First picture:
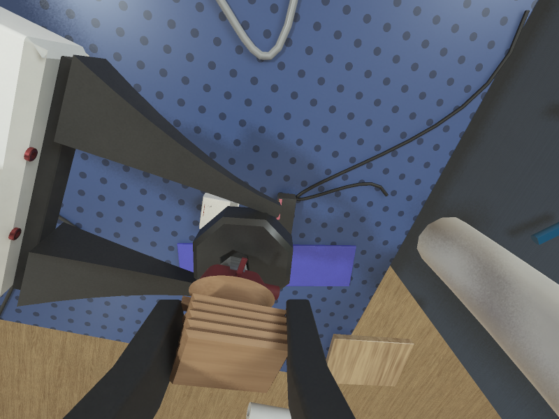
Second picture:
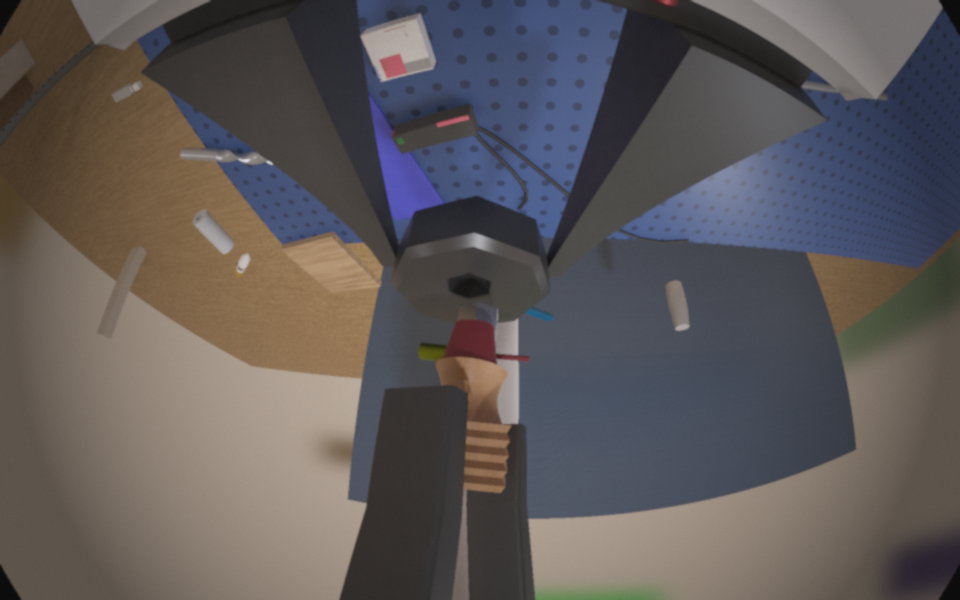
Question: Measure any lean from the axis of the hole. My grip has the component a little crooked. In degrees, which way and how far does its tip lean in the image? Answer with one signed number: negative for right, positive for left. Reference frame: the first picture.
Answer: 8°
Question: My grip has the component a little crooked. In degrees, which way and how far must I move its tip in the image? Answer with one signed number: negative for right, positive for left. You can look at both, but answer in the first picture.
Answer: -8°
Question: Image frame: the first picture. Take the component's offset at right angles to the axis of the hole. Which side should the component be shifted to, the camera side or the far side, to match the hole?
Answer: The far side, 3 mm.
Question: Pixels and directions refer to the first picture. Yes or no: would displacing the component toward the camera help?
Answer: No
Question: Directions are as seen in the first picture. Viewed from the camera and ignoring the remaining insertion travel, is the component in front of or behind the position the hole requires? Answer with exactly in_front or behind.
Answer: in_front
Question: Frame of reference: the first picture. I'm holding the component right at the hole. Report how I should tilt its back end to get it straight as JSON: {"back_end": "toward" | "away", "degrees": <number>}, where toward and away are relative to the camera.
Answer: {"back_end": "toward", "degrees": 5}
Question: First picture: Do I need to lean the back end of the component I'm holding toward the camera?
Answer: Yes.
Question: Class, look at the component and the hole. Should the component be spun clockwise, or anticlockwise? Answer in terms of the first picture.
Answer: clockwise
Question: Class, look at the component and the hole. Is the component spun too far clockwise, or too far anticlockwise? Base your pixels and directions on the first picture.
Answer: anticlockwise
